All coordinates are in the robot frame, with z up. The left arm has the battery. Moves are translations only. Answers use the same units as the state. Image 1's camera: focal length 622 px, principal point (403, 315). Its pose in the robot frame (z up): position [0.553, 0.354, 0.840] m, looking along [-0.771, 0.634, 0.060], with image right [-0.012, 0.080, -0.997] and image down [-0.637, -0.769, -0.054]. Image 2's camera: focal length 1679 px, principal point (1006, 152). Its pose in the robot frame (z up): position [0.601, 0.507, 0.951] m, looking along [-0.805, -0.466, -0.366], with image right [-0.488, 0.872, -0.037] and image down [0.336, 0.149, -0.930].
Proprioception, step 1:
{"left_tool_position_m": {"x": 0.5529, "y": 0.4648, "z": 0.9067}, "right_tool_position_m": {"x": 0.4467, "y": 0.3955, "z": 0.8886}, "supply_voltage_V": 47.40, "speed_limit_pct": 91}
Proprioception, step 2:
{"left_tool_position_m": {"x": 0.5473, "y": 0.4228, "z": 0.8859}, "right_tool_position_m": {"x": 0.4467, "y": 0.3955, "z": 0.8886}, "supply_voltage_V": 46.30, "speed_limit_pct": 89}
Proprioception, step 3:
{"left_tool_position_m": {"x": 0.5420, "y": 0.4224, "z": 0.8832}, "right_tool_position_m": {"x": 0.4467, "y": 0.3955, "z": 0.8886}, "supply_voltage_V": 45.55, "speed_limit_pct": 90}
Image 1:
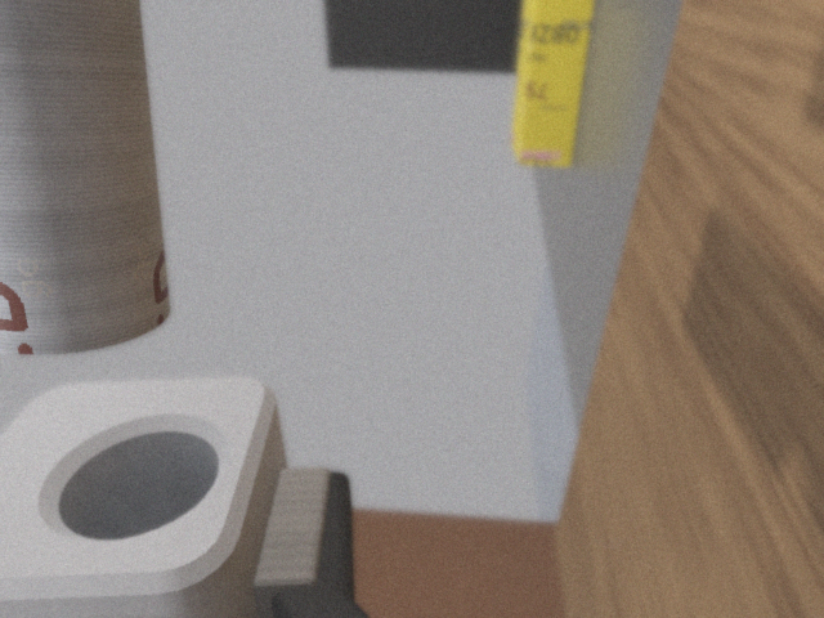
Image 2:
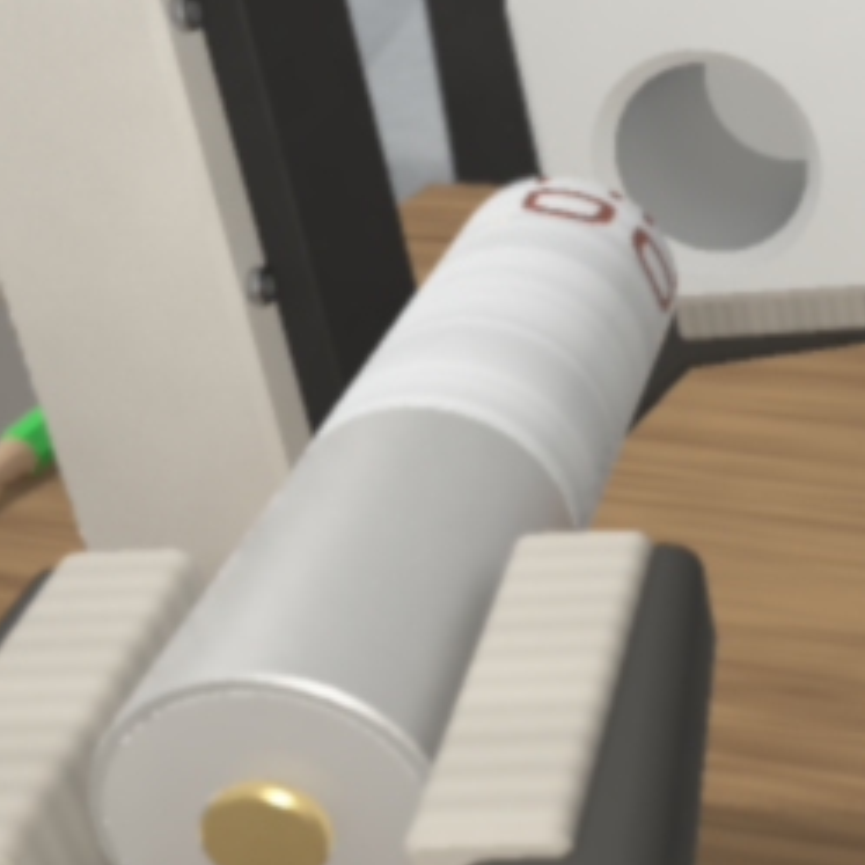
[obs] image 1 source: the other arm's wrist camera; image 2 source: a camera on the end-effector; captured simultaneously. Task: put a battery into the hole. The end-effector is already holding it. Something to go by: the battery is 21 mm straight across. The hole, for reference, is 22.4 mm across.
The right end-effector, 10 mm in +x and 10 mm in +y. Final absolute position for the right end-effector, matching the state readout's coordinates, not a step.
{"x": 0.4567, "y": 0.4055, "z": 0.8886}

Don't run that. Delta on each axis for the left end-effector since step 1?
{"x": -0.0109, "y": -0.0424, "z": -0.0235}

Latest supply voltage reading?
45.55 V
